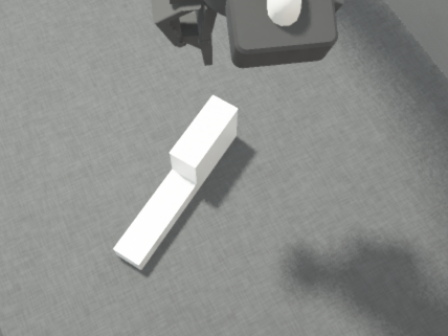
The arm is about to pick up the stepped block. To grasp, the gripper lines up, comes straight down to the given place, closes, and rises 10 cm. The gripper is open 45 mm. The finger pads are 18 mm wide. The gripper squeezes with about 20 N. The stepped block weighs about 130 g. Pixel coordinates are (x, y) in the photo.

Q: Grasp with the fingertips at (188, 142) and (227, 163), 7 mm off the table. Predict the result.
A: It's held firmly, and lifts cleanly.
